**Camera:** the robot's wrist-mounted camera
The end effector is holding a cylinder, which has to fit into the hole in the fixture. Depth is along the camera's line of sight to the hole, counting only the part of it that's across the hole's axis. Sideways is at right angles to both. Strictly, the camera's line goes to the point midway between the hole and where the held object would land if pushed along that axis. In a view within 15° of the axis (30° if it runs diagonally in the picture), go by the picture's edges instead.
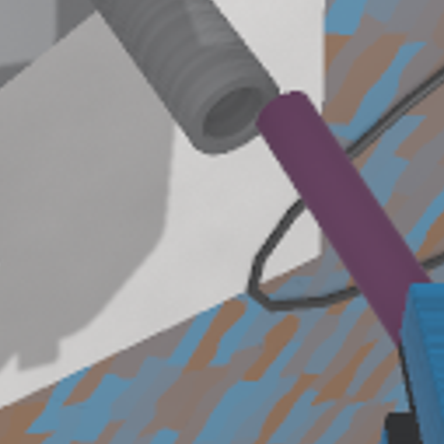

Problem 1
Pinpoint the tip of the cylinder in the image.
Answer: (282, 112)

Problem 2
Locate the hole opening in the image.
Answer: (235, 115)

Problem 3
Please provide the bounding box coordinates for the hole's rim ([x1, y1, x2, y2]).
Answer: [206, 89, 263, 140]

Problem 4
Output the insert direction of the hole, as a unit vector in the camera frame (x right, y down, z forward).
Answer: [-0.44, -0.74, 0.51]

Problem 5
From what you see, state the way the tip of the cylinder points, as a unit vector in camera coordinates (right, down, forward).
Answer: [-0.41, -0.79, 0.45]

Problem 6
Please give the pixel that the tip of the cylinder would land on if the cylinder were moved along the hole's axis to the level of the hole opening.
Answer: (276, 104)

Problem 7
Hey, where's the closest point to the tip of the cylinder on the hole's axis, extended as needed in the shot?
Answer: (241, 123)

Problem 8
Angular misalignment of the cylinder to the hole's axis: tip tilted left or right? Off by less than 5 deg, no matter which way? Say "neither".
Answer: neither

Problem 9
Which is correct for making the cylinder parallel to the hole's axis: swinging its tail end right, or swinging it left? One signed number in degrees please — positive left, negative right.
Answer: -4

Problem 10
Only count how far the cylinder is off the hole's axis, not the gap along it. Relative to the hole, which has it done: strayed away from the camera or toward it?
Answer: away

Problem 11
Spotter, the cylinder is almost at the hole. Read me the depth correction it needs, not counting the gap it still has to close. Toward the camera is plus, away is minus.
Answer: +4 mm

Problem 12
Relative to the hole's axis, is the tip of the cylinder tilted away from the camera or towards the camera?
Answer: towards

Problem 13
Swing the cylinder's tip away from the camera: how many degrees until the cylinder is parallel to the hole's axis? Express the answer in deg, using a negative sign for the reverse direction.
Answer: 3

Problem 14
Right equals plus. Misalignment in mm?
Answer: 5 mm
